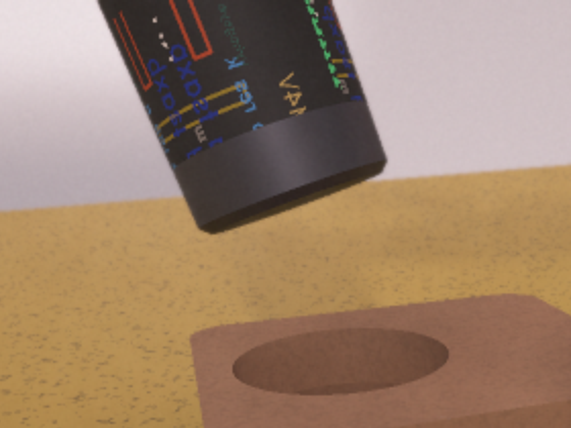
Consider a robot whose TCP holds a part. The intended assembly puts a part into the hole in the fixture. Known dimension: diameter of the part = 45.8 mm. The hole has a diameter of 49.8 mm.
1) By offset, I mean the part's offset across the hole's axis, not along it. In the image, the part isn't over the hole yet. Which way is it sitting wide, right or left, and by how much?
Left, 6 mm
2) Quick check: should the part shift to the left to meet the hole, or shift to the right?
It should shift to the right.
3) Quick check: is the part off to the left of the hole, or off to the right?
It's off to the left.
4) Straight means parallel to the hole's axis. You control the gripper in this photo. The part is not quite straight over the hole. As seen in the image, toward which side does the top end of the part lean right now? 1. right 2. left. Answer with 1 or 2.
2
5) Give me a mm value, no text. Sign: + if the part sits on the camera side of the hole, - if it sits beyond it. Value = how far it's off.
-16
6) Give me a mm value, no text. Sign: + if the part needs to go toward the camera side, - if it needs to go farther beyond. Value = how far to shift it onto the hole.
16
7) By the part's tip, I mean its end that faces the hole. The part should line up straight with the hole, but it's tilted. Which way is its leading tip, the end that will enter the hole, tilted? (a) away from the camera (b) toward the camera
b
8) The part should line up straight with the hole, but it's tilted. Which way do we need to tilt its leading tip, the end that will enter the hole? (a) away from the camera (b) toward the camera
a
